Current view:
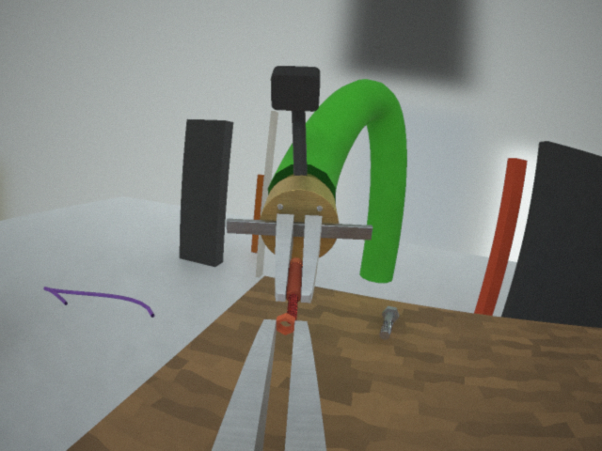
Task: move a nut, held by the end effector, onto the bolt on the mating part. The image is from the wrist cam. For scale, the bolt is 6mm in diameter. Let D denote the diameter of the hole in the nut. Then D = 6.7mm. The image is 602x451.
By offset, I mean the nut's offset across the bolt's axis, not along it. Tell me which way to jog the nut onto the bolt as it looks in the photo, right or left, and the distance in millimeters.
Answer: Right, 3 millimeters

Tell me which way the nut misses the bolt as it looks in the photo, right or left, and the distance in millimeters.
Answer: Left, 3 millimeters

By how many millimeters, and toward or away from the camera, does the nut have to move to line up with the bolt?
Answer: 7 mm away from the camera.

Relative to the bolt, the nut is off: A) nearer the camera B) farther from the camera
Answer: A

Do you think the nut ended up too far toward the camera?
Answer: Yes
